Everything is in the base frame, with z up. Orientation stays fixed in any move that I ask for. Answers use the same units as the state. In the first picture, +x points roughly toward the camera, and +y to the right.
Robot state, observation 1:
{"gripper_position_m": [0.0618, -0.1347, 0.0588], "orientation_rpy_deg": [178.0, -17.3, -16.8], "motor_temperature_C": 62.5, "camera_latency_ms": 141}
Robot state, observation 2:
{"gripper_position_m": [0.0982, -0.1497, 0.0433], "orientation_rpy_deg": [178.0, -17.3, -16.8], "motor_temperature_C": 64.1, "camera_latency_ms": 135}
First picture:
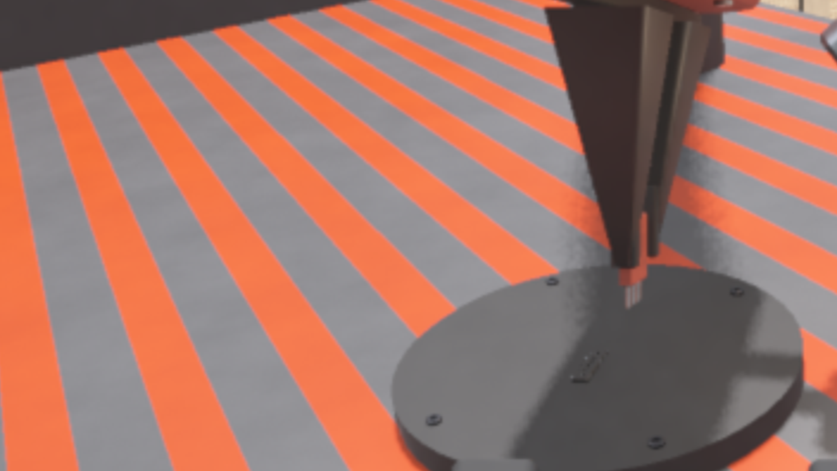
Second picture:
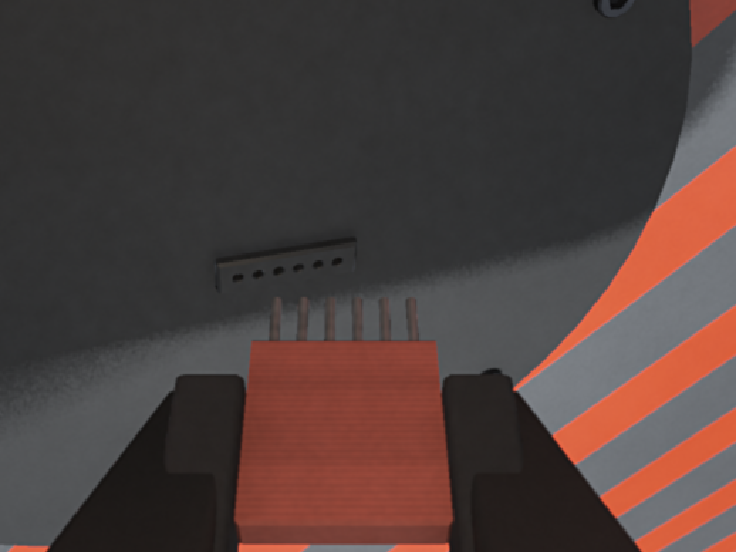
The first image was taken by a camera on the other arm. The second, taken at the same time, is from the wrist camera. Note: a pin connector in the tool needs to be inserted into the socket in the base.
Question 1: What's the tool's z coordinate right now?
0.0433

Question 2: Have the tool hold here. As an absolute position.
[0.0982, -0.1497, 0.0433]

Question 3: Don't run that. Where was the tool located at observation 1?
[0.0618, -0.1347, 0.0588]
